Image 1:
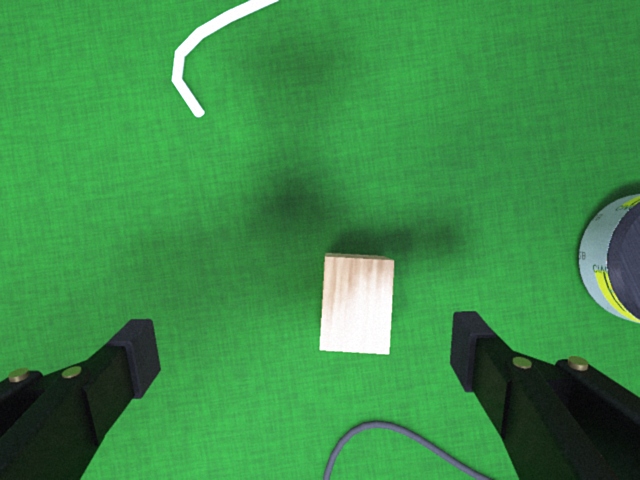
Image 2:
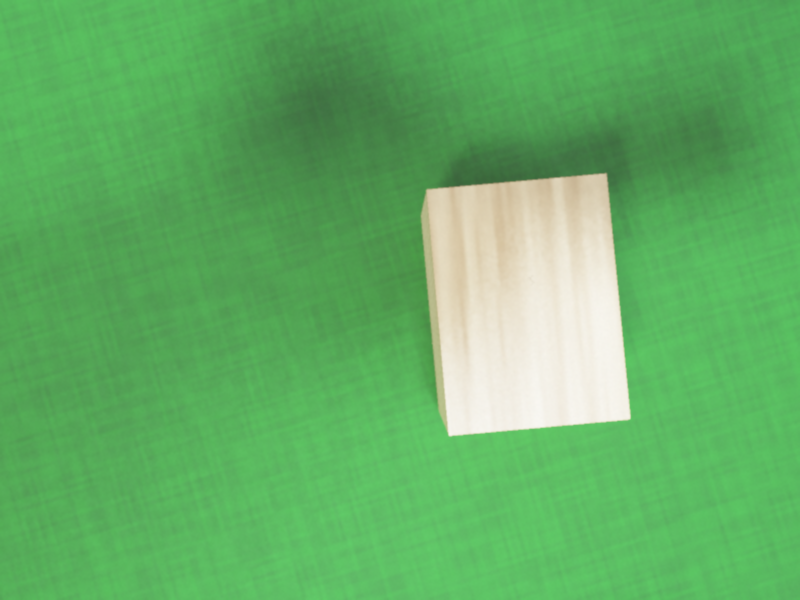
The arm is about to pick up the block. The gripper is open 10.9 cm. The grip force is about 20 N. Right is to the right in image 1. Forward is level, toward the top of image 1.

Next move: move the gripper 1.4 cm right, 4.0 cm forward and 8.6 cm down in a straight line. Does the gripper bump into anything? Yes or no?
No
